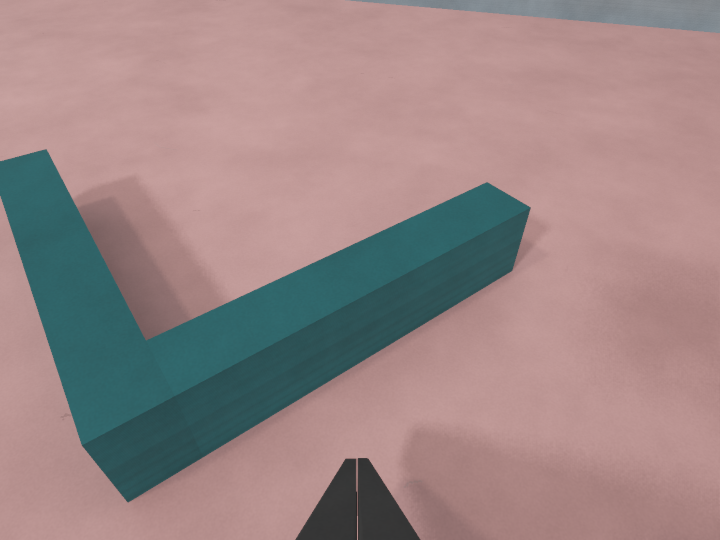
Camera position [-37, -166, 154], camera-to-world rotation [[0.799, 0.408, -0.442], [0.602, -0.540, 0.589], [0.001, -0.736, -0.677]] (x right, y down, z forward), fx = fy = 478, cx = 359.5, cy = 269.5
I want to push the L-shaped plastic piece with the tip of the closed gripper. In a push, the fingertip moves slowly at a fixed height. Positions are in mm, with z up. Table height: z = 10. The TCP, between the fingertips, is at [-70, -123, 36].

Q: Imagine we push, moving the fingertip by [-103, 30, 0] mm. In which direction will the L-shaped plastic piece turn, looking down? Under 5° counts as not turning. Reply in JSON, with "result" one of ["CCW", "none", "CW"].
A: {"result": "none"}

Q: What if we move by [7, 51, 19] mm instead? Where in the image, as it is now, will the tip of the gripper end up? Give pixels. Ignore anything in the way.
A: [485, 312]

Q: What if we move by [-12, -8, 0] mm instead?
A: [301, 468]

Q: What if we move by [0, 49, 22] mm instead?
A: [463, 299]

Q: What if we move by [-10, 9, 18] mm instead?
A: [346, 385]
